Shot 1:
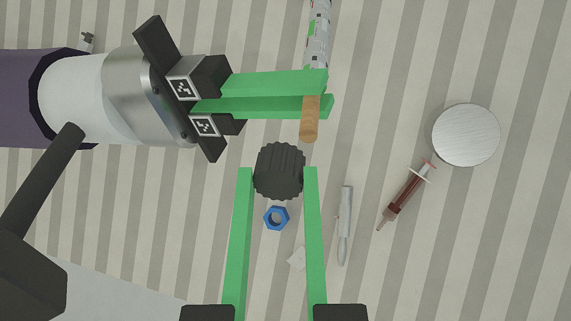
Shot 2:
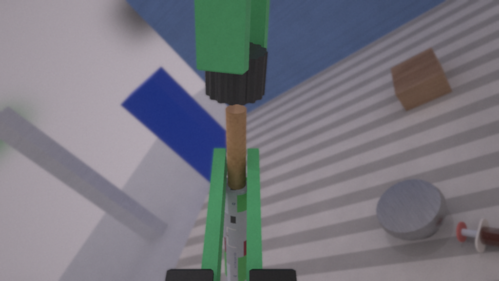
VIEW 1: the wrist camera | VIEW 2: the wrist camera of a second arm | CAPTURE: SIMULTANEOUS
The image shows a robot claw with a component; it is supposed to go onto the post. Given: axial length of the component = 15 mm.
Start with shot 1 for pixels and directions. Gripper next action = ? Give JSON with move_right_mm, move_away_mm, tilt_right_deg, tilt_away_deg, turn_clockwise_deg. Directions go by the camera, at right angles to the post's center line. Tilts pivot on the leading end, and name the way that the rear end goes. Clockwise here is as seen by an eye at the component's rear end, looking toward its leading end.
{"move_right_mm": 10.3, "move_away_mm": -4.1, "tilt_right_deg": 1, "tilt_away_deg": -3, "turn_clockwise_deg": 0}
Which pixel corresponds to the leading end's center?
x=281, y=158
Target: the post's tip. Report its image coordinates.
x=307, y=136
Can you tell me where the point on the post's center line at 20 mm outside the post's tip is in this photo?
x=304, y=168
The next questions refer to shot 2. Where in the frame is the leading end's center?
x=235, y=92
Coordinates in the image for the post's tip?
x=235, y=108
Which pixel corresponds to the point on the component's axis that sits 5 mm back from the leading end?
x=235, y=79
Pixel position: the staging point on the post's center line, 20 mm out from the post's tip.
x=235, y=61
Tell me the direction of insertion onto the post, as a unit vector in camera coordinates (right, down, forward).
[-0.01, 0.85, 0.52]
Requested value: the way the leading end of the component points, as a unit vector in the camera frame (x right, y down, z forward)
[-0.05, 0.84, 0.55]
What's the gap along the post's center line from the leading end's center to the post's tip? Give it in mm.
12 mm
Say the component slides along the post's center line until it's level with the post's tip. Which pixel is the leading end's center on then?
x=235, y=121
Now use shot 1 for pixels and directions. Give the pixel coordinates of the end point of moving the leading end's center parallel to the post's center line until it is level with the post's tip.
x=284, y=139
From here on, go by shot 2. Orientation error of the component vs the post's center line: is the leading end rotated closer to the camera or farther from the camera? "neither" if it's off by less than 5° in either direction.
neither
